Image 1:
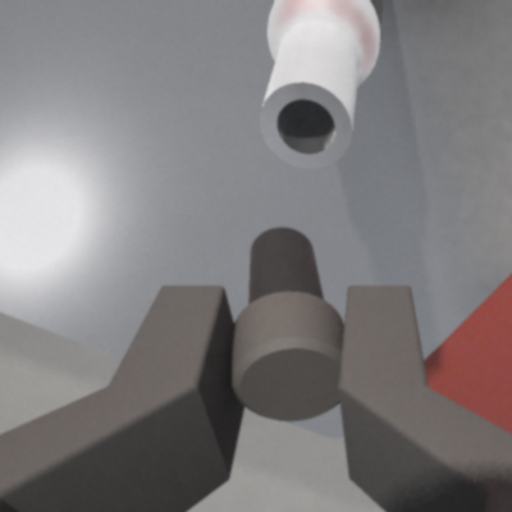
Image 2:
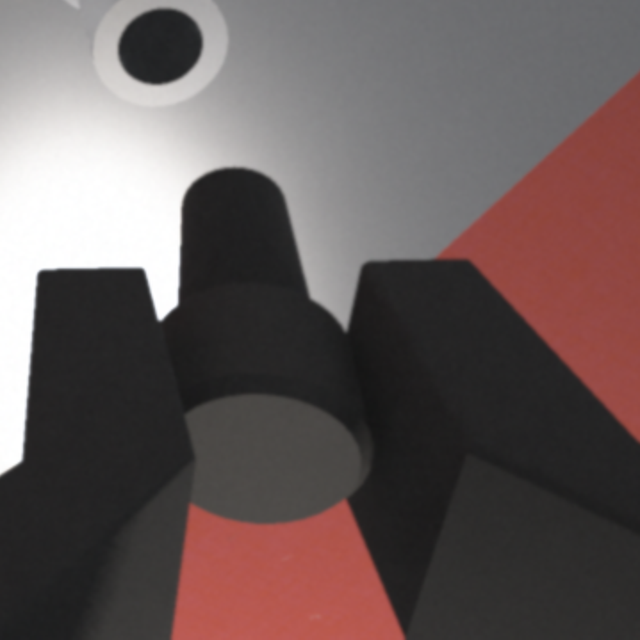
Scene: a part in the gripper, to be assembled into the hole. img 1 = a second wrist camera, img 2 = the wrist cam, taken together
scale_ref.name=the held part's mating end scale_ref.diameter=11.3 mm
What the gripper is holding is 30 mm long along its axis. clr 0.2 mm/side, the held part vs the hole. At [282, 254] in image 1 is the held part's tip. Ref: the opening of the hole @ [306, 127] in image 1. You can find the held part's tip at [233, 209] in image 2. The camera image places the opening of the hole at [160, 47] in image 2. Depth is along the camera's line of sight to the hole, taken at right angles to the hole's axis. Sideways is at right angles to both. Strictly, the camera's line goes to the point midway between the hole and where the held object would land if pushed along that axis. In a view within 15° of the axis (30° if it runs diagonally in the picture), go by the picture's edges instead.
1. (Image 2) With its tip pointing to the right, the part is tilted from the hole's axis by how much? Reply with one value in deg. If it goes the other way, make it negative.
10.3

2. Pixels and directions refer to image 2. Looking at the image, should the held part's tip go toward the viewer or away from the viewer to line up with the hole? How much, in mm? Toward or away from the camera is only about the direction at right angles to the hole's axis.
Away, 0.8 mm
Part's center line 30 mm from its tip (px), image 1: [293, 386]
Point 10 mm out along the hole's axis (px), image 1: [300, 153]
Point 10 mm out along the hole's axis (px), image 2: [174, 81]
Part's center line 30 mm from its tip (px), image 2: [258, 460]
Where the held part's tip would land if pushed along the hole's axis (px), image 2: [160, 41]
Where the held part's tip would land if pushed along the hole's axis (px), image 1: [306, 131]
